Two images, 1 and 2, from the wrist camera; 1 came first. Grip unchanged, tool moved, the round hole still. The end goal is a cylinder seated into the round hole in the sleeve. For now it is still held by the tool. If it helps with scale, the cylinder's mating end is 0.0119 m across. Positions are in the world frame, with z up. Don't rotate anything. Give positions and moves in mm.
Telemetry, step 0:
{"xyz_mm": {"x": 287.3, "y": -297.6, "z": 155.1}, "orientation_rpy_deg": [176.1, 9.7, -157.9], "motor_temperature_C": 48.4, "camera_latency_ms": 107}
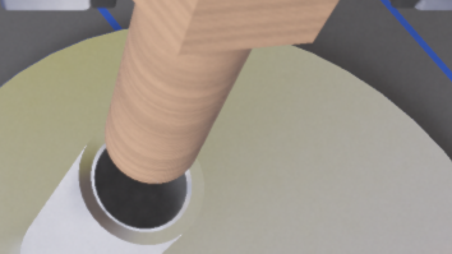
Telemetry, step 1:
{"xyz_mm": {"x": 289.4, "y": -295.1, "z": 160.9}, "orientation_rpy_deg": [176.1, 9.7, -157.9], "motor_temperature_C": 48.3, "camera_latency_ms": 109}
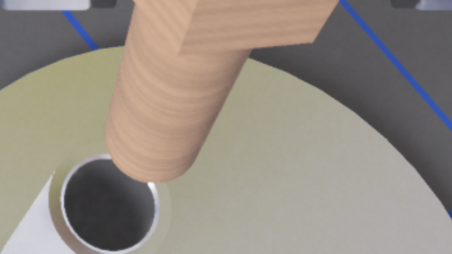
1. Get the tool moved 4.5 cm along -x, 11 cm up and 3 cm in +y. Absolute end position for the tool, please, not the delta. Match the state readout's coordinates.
{"x": 244.4, "y": -265.1, "z": 270.9}
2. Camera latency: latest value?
109 ms
